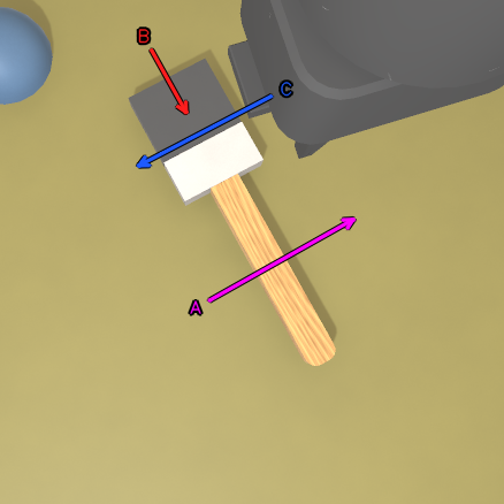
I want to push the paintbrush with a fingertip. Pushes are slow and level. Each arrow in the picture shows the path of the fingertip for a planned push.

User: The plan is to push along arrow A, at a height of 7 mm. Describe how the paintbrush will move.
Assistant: It slides, and turns counterclockwise by about 40° (seen from above).
